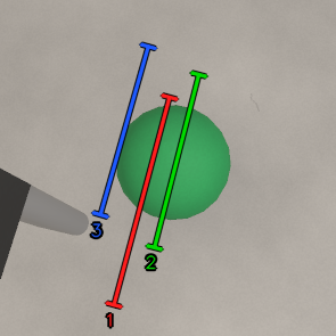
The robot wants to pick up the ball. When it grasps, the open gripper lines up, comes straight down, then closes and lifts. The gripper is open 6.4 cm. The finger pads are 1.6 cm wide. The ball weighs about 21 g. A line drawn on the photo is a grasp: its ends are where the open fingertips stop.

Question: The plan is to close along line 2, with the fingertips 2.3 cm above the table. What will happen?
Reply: It's held firmly, and lifts cleanly.
